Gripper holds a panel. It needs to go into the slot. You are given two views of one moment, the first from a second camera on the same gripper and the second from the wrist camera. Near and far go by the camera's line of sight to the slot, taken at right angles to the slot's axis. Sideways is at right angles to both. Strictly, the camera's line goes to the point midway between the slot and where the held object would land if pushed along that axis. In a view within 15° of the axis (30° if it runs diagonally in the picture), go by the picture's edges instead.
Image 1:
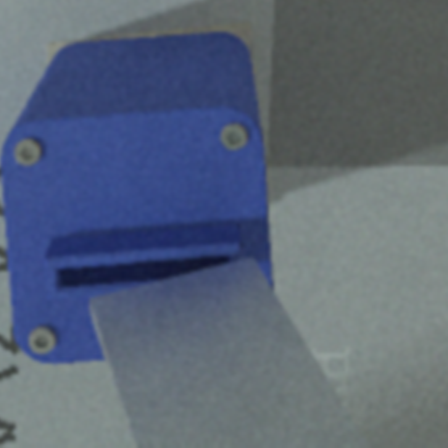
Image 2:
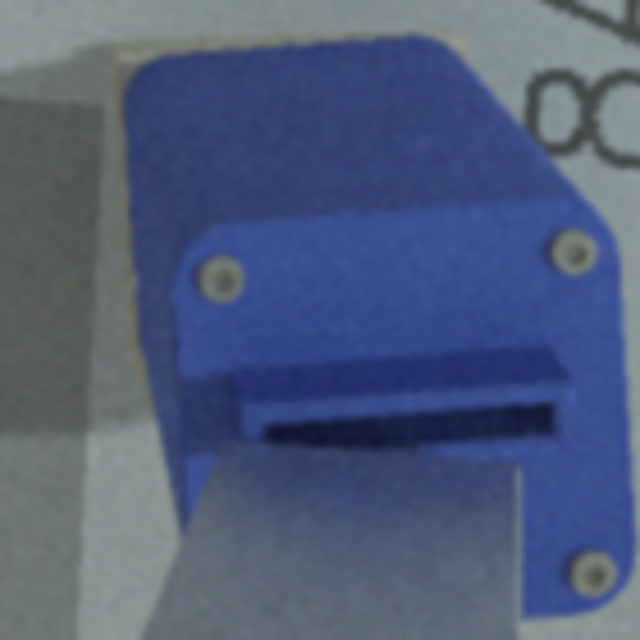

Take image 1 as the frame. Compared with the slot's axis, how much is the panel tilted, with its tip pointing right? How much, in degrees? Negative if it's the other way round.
-18.6
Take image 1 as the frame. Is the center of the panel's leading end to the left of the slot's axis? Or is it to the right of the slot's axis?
right
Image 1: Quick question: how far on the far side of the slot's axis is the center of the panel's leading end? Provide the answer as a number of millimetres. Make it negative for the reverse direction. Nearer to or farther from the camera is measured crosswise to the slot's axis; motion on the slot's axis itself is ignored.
-1
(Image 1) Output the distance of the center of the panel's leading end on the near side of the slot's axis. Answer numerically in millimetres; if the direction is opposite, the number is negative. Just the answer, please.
1
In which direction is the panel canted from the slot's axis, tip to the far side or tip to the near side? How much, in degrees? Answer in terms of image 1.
near side, 5.5°
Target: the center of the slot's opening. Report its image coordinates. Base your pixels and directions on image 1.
(144, 273)
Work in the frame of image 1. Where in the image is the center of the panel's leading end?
(173, 283)
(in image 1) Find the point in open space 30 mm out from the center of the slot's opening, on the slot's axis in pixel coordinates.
(130, 373)
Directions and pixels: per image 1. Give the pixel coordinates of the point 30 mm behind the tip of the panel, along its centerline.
(230, 405)
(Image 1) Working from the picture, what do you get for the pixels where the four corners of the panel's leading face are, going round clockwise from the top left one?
(89, 297), (252, 256), (253, 269), (90, 311)
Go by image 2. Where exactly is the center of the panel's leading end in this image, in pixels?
(368, 463)
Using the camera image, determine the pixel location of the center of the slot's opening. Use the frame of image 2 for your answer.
(409, 433)
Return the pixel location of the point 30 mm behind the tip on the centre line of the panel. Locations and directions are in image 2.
(337, 612)
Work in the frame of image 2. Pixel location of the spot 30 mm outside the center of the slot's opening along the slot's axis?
(500, 624)
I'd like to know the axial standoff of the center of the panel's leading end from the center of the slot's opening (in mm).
5 mm
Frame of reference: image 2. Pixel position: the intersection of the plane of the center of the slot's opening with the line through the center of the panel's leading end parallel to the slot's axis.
(357, 438)
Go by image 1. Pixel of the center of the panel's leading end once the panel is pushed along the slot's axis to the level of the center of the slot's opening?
(174, 270)
